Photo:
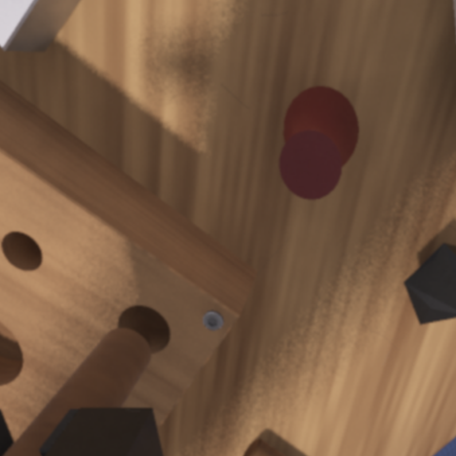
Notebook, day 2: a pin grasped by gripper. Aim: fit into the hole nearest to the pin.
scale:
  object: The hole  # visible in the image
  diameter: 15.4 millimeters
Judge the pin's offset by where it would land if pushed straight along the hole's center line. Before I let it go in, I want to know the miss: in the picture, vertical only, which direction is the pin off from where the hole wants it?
Up
